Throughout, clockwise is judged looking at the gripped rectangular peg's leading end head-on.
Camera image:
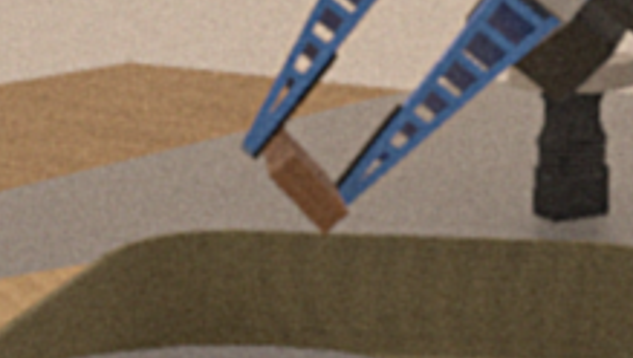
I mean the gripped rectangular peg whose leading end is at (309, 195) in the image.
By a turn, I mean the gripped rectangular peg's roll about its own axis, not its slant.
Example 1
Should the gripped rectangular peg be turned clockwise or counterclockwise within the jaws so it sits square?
Counterclockwise
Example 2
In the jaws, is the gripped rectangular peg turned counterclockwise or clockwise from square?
Clockwise
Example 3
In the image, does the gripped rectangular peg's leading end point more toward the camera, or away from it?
Toward
